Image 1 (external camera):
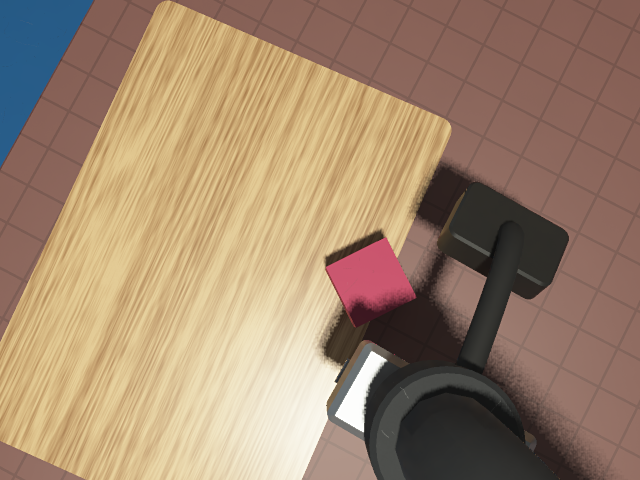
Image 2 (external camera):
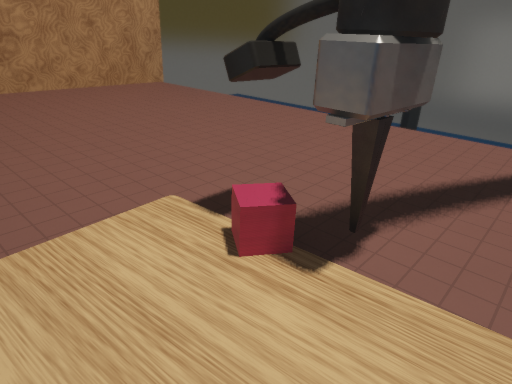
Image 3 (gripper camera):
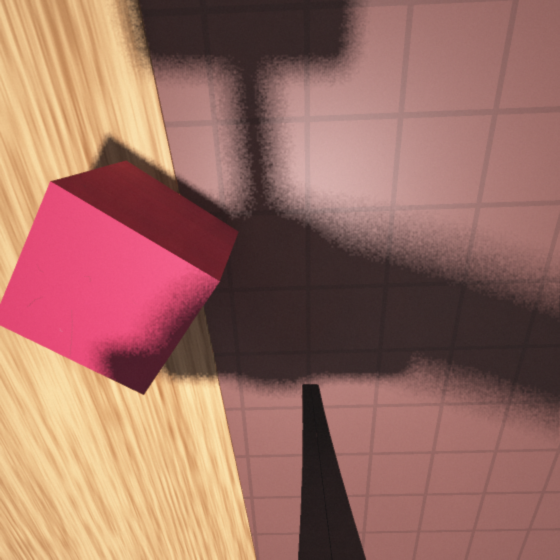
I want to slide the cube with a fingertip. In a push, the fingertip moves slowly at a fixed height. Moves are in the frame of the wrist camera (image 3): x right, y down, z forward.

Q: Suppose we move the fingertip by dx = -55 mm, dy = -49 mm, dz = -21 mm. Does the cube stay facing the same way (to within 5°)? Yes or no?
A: Yes

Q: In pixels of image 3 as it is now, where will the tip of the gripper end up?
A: (164, 271)

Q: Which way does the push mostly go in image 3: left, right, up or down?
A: left

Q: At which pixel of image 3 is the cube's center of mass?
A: (134, 269)
